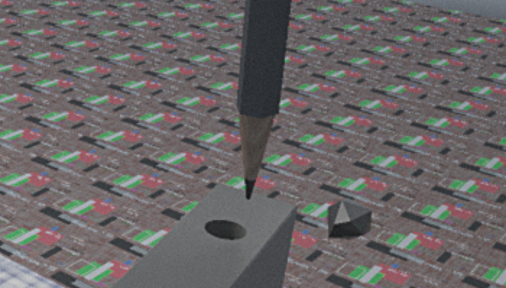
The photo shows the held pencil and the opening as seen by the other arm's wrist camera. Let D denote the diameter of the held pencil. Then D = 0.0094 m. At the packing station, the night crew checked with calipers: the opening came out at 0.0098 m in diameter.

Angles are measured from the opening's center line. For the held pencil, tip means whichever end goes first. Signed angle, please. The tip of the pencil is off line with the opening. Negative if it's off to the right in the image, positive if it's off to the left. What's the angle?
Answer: -3°

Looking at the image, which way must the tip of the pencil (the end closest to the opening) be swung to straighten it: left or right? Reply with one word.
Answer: left

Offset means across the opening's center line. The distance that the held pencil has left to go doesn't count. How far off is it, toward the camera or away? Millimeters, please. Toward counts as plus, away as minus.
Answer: +3 mm

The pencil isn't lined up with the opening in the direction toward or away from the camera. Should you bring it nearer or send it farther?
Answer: Farther

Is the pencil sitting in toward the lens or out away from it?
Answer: in

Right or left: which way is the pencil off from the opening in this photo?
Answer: It's off to the right.

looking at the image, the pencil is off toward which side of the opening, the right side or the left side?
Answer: the right side

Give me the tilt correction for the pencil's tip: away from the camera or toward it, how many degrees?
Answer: Toward the camera, 5°
